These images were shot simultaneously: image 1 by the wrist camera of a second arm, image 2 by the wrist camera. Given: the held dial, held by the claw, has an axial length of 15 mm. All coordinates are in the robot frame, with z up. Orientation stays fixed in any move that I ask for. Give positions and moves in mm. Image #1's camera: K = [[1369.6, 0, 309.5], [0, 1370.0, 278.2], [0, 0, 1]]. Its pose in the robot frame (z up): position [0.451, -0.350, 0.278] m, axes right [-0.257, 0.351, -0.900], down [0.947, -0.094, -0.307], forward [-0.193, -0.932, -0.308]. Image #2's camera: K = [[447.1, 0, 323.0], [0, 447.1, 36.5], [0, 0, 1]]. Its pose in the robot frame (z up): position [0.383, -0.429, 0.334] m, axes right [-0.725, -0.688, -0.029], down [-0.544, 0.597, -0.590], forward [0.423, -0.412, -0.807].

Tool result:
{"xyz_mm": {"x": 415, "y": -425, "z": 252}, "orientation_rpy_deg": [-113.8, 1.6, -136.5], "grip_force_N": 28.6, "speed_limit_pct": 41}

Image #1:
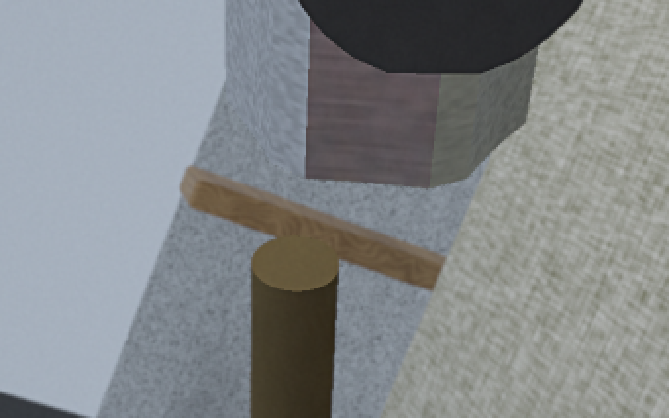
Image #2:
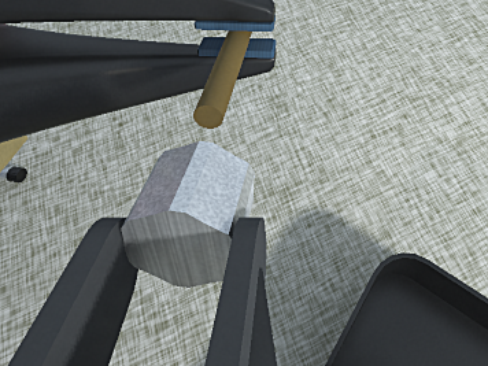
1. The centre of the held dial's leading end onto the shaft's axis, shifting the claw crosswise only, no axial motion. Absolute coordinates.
{"x": 418, "y": -425, "z": 257}
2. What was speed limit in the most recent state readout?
41%
